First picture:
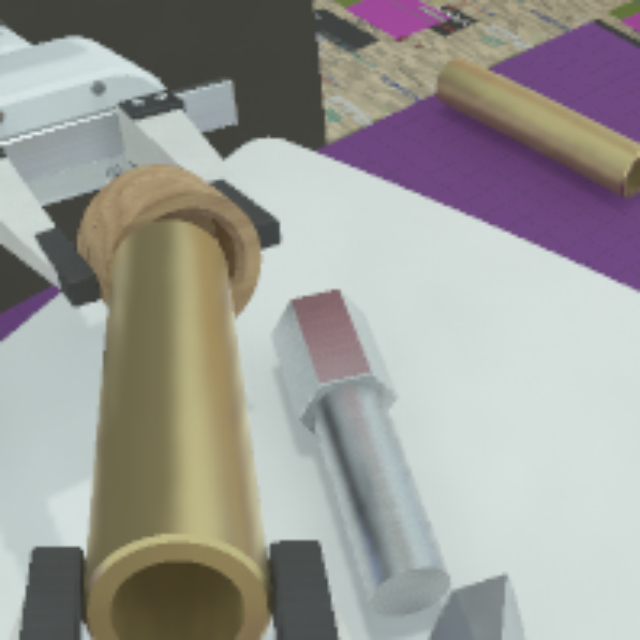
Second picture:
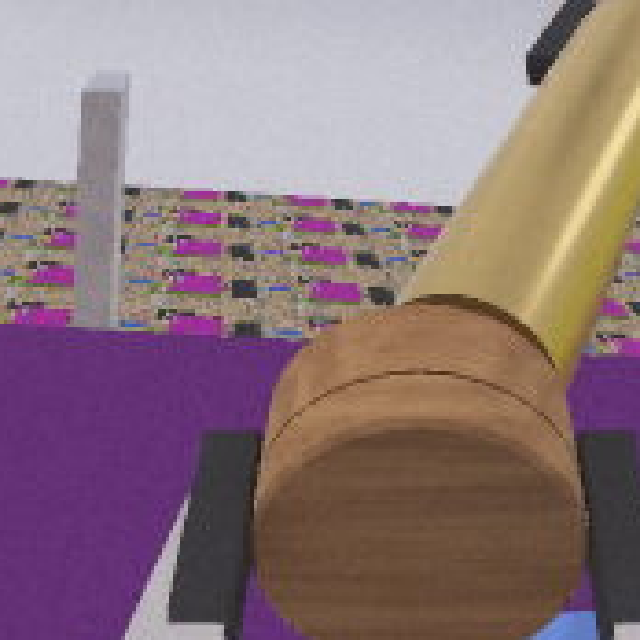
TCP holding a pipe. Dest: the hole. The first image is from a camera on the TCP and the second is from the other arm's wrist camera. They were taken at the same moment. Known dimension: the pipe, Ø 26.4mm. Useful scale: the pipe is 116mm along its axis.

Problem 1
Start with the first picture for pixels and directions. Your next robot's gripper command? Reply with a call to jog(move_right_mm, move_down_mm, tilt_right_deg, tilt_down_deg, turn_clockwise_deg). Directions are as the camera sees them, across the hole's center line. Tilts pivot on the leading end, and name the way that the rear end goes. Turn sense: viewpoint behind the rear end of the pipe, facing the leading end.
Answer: jog(6.4, 2.7, 20, -1, 0)
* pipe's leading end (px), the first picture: (169, 274)
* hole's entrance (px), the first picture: (185, 271)
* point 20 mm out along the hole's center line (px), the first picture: (218, 303)
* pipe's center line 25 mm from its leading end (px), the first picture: (170, 322)
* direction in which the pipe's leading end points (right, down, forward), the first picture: [-0.01, -0.54, 0.84]
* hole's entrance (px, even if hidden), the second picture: (419, 433)
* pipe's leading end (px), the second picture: (463, 379)
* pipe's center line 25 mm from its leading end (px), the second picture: (516, 281)
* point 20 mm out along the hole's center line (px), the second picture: (419, 348)
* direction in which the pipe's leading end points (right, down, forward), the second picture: [-0.33, 0.52, -0.79]
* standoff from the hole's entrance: 7 mm
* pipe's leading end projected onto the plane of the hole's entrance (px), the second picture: (465, 409)
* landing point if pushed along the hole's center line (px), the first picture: (159, 264)
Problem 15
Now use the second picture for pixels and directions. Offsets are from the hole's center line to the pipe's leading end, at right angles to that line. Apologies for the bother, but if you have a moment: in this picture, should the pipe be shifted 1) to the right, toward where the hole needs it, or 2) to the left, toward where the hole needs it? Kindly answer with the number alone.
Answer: 2
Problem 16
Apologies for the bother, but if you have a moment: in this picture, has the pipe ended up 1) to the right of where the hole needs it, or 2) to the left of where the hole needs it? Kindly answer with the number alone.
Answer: 1
